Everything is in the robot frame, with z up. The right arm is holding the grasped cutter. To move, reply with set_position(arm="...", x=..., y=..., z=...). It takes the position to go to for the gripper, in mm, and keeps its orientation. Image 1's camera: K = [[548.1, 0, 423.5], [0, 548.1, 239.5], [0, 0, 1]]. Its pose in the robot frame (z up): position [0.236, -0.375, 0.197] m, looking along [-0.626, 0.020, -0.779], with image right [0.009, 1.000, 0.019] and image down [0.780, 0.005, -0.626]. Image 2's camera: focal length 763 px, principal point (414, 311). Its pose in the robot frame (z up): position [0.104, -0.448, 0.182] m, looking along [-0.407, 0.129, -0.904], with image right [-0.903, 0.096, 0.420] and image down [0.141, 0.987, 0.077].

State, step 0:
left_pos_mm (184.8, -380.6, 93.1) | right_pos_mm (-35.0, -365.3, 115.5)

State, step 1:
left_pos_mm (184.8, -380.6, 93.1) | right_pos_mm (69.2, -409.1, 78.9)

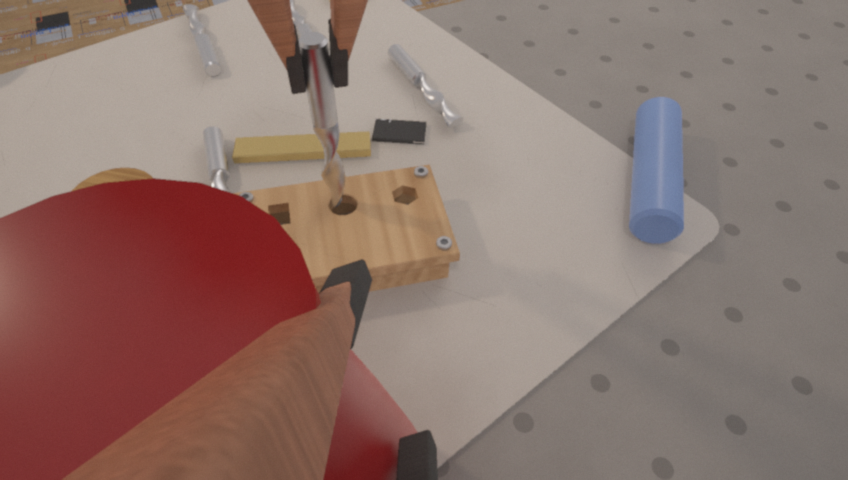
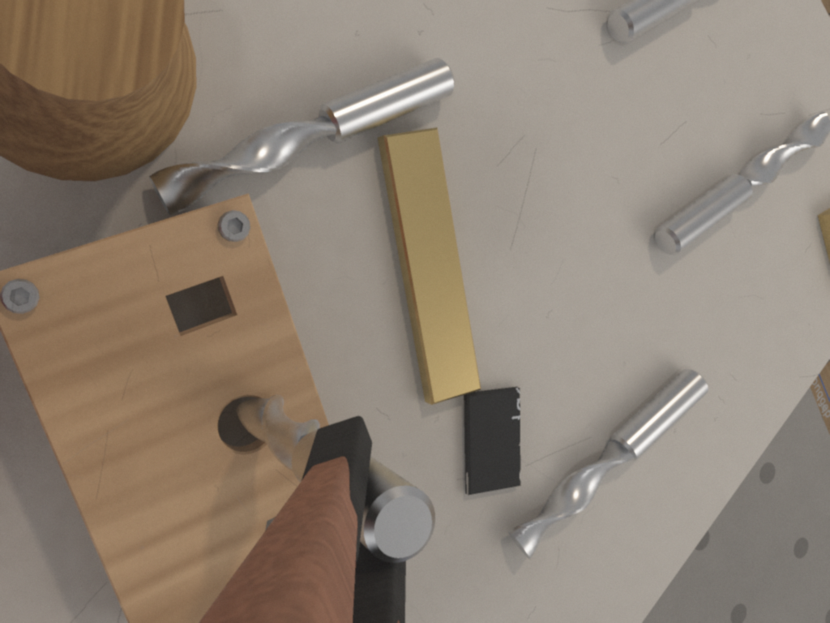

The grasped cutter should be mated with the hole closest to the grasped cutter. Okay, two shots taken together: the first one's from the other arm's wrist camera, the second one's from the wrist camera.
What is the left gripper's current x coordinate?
184.8

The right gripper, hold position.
set_position(arm="right", x=69.2, y=-409.1, z=78.9)

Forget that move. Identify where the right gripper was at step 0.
(-35.0, -365.3, 115.5)
